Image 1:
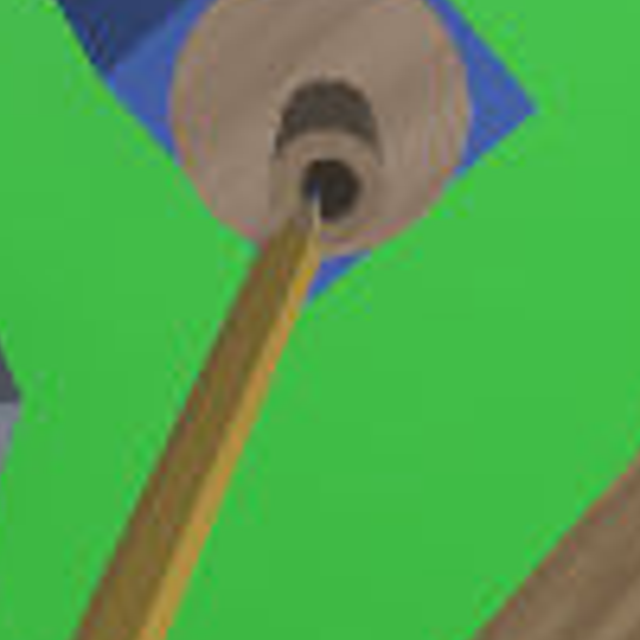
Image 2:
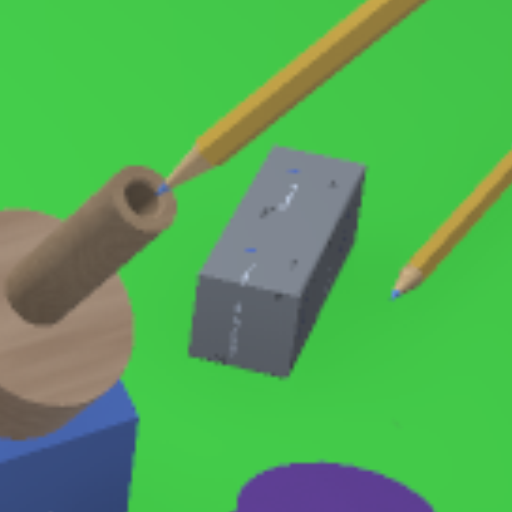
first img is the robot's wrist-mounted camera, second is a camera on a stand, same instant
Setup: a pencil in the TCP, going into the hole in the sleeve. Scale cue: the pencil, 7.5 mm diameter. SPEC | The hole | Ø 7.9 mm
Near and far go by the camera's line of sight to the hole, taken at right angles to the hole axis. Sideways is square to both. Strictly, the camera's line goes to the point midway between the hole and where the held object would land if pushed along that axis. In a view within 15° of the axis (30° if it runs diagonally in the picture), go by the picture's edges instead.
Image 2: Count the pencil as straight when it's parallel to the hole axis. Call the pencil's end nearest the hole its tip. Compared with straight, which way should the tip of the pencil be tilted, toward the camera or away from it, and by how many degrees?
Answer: Away from the camera, 20.0°
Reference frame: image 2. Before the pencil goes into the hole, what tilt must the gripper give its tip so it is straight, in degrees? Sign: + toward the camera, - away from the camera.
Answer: -20.0°
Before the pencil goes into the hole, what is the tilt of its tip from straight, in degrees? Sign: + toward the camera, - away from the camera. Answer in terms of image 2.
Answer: +20.0°
